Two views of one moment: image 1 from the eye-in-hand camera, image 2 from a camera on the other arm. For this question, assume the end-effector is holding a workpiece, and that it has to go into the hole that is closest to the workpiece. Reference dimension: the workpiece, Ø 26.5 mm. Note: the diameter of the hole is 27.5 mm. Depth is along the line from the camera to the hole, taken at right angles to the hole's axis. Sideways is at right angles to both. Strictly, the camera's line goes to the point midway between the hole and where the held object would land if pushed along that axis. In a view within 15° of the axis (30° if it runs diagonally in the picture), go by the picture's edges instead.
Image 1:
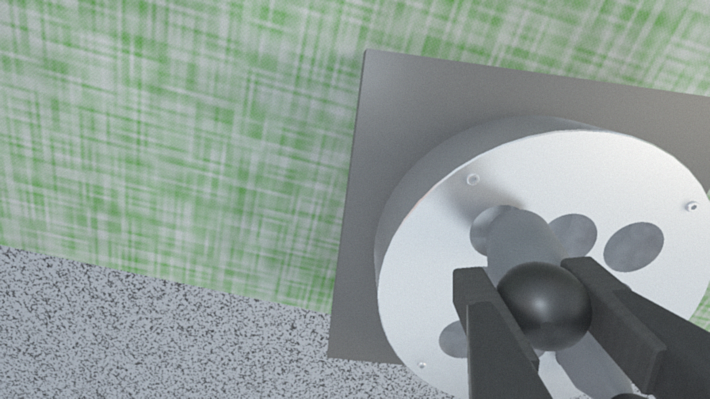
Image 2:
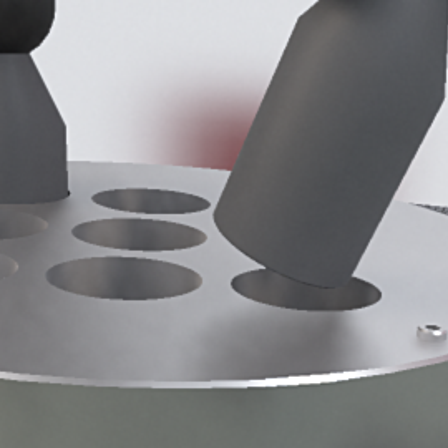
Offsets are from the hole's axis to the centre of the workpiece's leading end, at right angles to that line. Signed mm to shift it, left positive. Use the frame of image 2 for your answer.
-5.0 mm
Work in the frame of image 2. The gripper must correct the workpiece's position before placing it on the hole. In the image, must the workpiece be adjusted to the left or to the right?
To the right
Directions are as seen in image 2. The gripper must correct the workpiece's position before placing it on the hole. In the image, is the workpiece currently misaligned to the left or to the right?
To the left
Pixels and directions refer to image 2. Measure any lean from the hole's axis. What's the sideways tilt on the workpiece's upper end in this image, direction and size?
Right, 21.4°
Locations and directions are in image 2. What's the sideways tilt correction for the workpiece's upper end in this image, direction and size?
Left, 21.4°
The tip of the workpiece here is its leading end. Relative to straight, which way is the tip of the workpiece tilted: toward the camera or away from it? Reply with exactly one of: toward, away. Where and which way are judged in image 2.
away
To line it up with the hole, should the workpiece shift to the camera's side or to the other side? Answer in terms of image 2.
the other side
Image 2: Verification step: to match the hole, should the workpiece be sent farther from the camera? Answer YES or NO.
YES
